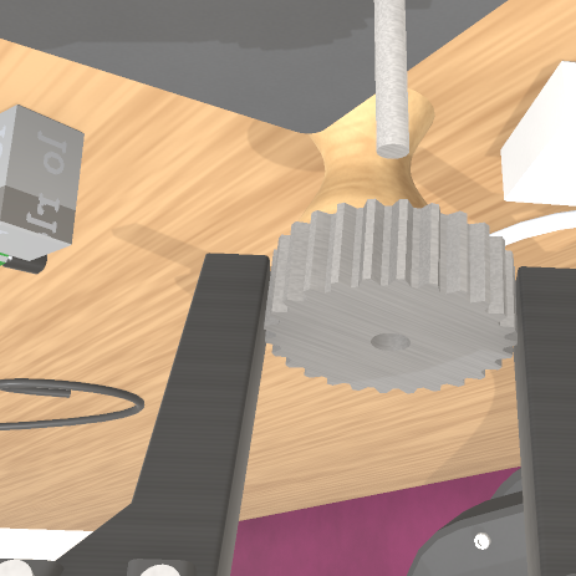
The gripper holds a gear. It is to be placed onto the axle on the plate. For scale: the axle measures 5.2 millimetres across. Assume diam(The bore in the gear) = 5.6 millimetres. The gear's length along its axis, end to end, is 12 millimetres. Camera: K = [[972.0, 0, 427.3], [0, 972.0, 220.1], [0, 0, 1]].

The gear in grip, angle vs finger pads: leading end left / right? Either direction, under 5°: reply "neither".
neither
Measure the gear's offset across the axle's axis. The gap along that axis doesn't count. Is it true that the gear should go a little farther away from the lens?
Yes
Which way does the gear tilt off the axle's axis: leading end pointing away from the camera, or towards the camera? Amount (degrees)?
Away, 11°
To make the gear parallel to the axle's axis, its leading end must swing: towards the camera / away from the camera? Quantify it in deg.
Towards, 11°
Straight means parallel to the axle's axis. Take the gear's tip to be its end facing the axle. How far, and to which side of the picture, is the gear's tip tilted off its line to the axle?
3° to the right
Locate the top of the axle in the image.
[393, 151]
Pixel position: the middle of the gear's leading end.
[394, 267]
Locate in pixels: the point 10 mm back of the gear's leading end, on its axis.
[391, 328]
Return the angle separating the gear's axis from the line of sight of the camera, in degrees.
59°
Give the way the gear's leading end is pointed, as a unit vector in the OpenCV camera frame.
[0.02, -0.83, 0.55]
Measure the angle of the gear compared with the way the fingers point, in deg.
11°
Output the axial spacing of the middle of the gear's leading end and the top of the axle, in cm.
2.1 cm
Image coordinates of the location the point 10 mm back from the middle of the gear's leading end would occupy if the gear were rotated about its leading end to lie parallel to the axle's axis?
[395, 333]
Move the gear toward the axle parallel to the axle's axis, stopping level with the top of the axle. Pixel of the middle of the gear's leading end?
[391, 139]
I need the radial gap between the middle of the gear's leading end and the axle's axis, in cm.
0.4 cm
